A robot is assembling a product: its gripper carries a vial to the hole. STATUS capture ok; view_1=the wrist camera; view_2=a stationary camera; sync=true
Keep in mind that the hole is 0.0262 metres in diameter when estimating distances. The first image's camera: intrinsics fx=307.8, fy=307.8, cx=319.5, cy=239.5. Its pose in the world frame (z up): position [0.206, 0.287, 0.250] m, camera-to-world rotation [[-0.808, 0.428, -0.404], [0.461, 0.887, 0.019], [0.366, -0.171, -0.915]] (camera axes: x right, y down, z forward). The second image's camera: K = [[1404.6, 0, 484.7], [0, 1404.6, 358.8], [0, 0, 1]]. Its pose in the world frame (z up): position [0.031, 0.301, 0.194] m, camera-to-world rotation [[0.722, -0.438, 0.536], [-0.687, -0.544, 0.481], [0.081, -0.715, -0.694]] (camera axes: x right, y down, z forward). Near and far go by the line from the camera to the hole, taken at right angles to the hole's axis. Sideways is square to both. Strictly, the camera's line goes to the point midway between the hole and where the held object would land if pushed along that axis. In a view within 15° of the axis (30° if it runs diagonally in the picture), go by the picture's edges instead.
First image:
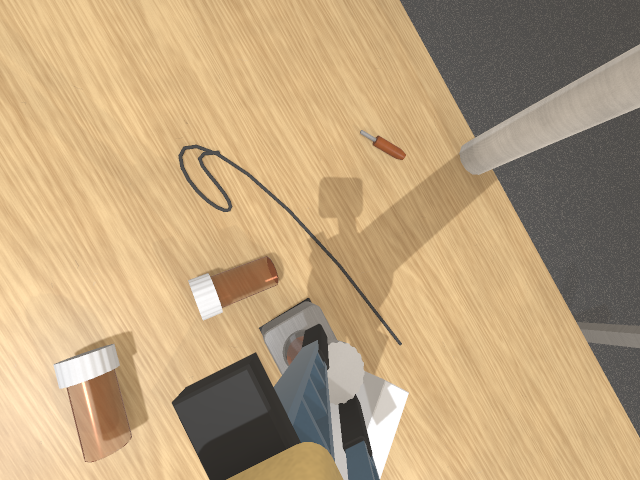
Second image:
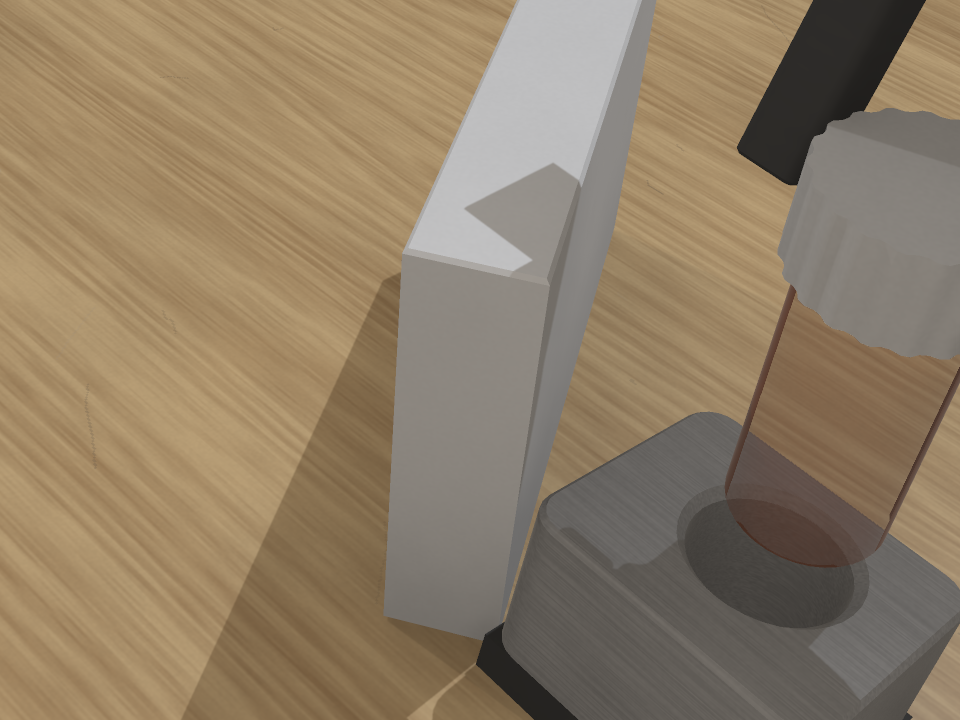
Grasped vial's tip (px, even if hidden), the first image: [303, 354]
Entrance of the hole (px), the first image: [303, 350]
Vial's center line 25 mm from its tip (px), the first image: [316, 360]
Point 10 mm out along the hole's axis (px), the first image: [306, 354]
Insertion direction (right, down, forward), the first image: [-0.24, 0.10, 0.97]
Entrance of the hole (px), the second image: [772, 552]
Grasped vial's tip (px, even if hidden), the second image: [805, 504]
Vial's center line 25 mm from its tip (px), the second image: [853, 384]
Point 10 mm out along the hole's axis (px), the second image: [794, 504]
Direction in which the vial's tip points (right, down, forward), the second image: [-0.10, 0.71, 0.70]
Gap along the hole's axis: 10 mm
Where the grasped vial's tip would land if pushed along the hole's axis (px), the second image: [783, 552]
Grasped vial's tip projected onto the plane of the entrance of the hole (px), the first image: [301, 350]
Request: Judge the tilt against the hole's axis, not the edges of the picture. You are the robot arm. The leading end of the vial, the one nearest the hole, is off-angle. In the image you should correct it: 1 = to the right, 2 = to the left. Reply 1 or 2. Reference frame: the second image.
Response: 2
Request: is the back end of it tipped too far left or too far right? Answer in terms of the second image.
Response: left
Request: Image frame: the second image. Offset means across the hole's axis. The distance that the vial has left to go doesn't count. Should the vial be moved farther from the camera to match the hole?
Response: No
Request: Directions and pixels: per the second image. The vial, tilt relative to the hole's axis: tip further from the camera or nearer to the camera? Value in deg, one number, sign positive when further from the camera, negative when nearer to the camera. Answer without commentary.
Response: 8.2
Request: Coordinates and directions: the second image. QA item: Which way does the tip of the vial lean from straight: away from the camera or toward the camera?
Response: The tip leans 8.2° away from the camera.
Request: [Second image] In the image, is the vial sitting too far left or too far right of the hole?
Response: Right
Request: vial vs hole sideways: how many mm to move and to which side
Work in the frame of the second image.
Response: 1 mm, left
